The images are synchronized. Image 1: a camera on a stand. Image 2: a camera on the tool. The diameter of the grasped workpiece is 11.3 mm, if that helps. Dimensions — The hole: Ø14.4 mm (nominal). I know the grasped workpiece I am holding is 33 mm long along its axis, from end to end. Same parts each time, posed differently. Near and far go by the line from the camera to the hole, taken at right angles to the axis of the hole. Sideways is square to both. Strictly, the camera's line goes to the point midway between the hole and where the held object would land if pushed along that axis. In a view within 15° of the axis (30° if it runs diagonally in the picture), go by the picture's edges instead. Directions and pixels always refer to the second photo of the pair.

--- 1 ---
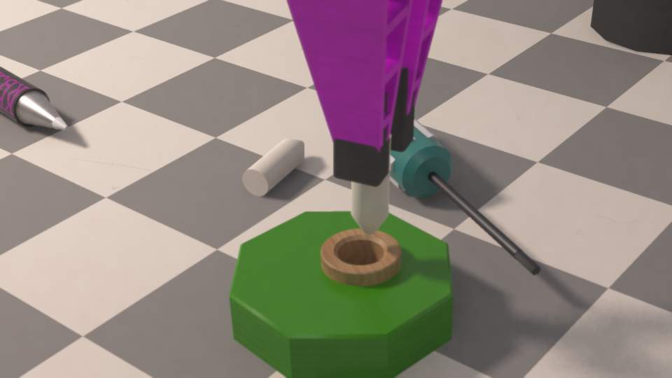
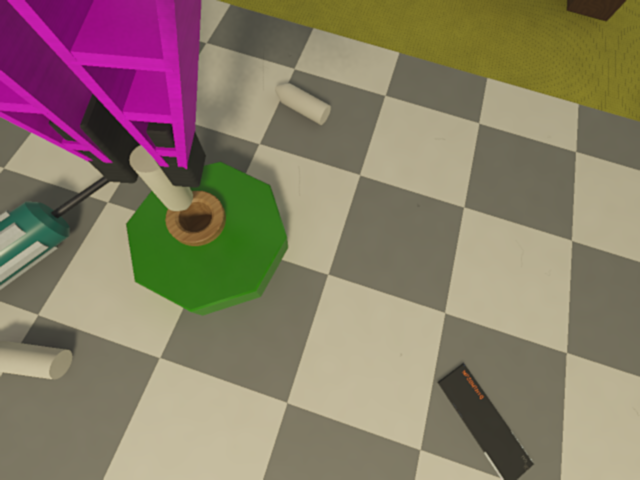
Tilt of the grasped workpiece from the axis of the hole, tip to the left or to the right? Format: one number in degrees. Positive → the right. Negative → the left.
-2
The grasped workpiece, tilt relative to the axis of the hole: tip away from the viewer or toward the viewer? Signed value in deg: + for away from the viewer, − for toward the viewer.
-1
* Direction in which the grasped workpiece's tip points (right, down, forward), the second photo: [-0.07, 0.36, 0.93]

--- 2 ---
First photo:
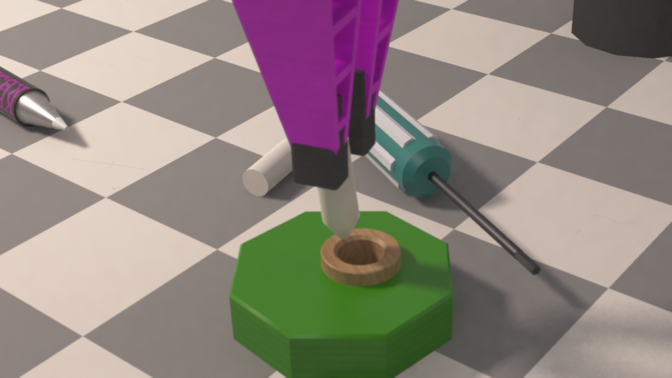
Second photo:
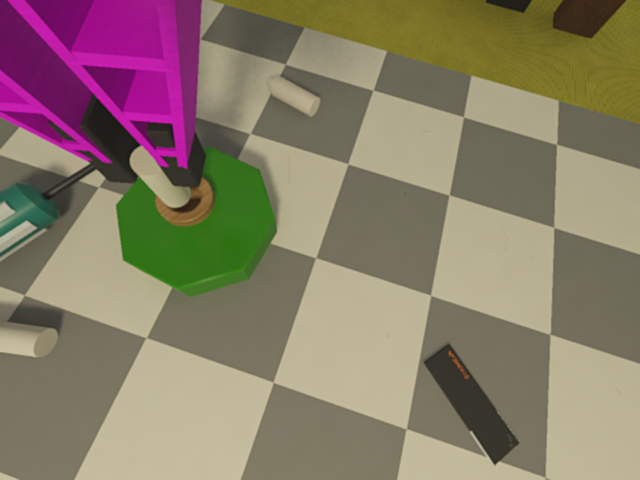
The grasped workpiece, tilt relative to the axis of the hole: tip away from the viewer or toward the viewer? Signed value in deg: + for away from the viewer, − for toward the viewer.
6
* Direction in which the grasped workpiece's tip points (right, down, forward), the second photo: [-0.12, 0.27, 0.95]

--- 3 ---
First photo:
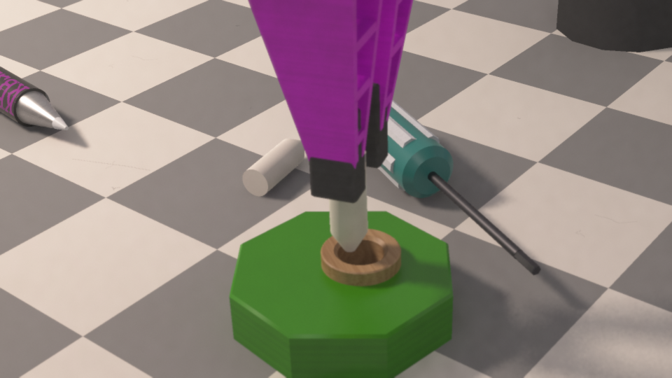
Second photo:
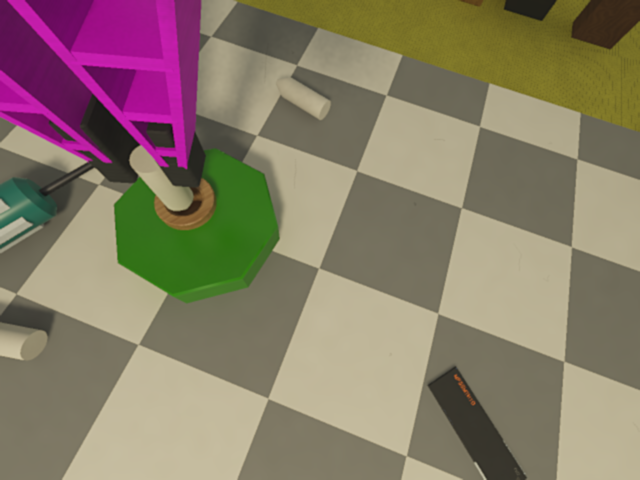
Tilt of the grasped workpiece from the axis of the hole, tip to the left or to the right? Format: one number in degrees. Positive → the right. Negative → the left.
0
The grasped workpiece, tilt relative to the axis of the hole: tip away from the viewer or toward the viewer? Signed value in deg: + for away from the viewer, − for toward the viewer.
0
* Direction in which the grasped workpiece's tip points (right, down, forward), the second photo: [-0.07, 0.35, 0.93]
